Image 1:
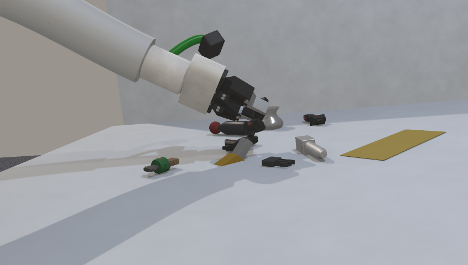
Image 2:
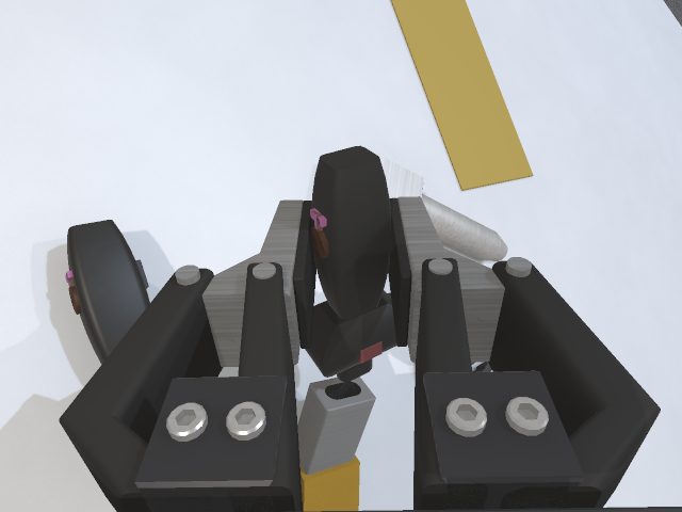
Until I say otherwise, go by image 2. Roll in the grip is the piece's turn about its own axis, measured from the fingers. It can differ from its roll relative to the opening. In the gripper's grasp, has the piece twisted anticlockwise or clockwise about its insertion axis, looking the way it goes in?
Anticlockwise
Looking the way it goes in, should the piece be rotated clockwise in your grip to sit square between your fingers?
Yes
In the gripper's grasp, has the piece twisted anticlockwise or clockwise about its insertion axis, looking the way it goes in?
Anticlockwise
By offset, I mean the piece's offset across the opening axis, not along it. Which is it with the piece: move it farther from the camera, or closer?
Move it closer to the camera, 1.2 mm.
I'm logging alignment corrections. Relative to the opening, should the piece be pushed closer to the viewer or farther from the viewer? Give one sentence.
It should be pushed closer to the viewer.
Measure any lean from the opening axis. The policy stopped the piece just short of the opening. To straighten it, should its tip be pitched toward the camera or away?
Its tip should be pitched toward the camera.
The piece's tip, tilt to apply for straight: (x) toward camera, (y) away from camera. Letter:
x
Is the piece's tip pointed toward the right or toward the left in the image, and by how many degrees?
Toward the right, 13°
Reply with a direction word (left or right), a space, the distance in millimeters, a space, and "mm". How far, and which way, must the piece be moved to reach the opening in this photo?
left 1.4 mm
